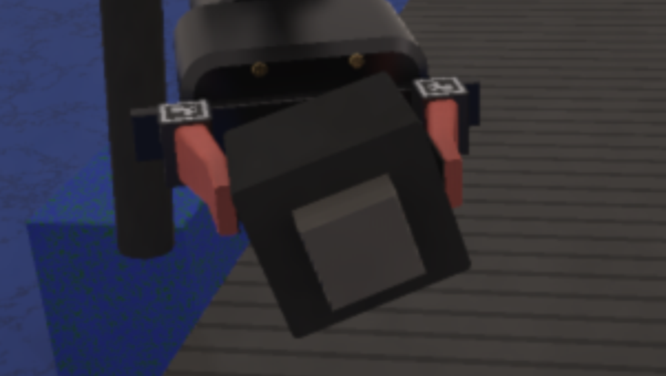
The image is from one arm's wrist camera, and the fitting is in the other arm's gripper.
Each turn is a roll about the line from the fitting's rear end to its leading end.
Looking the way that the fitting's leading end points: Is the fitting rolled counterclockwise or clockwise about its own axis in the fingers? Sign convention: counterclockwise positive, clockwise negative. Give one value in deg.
-17
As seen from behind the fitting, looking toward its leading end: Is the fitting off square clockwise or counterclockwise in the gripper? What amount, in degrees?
Clockwise, 17 degrees
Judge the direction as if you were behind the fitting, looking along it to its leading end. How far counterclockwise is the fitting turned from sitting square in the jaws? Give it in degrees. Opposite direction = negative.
-17
